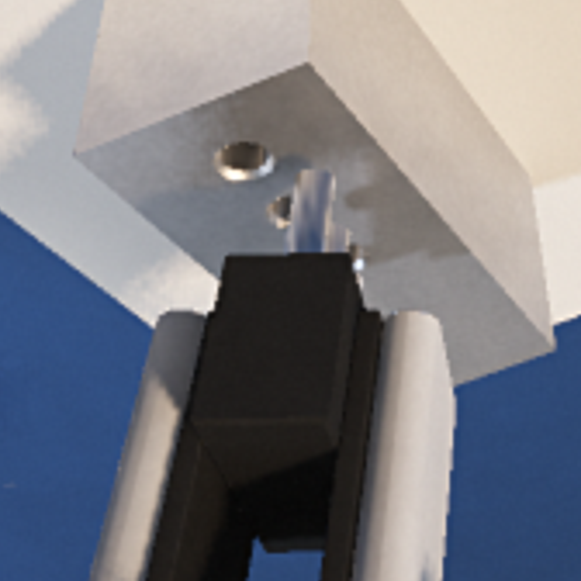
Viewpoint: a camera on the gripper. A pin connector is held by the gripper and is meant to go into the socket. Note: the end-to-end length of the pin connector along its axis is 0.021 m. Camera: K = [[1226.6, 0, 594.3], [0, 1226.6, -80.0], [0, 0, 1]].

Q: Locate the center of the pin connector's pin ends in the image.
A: (331, 232)

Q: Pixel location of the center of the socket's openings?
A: (295, 212)

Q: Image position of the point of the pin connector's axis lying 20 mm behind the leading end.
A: (295, 476)

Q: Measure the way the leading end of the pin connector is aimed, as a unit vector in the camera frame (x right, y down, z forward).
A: [-0.02, -0.71, 0.70]

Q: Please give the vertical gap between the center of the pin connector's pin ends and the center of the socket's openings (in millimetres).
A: 2 mm

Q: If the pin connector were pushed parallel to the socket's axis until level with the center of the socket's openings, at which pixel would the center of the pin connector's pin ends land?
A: (331, 209)

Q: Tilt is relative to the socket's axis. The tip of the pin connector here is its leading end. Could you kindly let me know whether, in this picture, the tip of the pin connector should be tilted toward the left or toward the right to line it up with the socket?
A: The tip should be tilted toward the left.

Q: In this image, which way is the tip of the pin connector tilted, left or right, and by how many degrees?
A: Right, 7 degrees

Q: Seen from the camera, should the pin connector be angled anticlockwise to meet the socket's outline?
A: Yes

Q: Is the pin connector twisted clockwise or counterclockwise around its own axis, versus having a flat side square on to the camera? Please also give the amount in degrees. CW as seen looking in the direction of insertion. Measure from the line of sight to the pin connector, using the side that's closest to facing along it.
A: Counterclockwise, 13°

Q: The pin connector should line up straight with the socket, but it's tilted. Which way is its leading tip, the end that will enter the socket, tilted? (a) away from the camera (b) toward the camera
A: b

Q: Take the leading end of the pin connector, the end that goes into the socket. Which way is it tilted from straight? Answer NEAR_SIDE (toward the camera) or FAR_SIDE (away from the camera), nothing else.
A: NEAR_SIDE

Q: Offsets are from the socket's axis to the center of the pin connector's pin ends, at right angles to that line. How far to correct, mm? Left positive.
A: 3 mm

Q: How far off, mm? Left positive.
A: -3 mm
